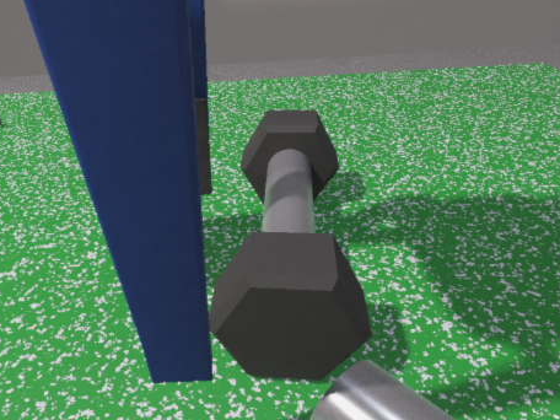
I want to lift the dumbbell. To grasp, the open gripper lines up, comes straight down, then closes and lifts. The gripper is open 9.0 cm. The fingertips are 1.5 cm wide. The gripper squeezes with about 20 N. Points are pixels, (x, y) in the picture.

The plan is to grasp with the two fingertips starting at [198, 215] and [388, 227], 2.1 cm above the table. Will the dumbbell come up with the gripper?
Yes.
